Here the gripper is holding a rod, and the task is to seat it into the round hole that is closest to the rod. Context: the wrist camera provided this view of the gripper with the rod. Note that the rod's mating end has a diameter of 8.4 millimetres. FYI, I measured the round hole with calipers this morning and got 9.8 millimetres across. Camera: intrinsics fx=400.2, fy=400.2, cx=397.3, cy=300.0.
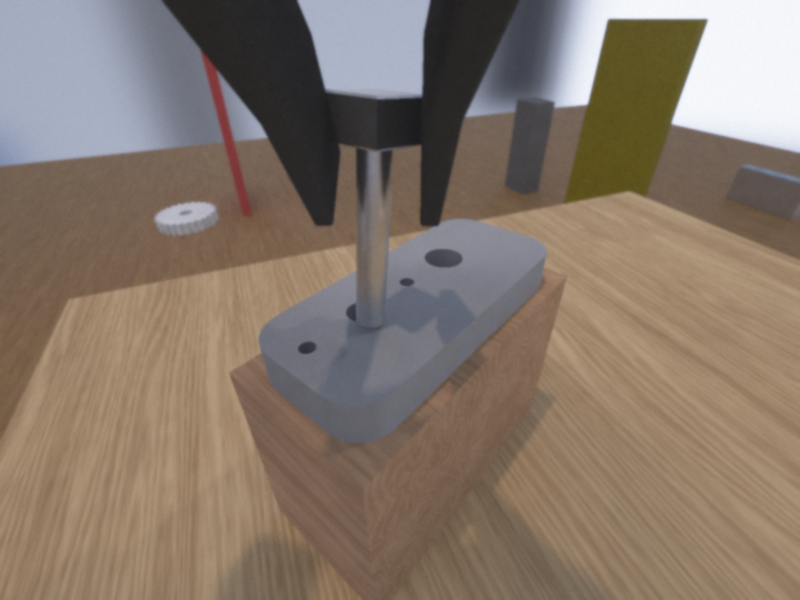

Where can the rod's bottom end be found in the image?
(370, 319)

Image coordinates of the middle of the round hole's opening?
(362, 311)

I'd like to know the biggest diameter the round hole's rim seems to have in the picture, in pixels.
33

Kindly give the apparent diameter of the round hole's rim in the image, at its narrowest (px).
20

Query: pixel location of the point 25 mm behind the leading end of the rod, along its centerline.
(372, 236)

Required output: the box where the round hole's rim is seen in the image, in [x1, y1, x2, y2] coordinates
[345, 301, 378, 321]

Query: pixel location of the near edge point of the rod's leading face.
(371, 327)

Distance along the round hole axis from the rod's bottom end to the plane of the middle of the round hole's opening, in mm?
1.5 mm

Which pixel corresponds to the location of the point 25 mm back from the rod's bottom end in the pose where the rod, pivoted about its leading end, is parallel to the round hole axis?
(365, 239)

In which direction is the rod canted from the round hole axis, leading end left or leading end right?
Left

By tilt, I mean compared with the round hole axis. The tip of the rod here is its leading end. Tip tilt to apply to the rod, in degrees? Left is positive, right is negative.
-4°

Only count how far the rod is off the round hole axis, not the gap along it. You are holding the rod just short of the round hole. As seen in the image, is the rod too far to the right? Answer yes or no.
Yes

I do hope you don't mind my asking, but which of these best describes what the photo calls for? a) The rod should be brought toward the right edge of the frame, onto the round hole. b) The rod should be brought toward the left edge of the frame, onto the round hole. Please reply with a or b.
b

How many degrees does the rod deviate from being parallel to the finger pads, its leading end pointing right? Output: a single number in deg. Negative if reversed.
-4

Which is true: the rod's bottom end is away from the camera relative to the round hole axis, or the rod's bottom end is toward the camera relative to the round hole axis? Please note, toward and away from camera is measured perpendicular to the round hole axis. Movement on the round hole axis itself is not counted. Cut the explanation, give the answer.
Toward

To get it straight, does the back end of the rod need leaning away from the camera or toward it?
Toward the camera

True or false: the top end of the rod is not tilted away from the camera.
False
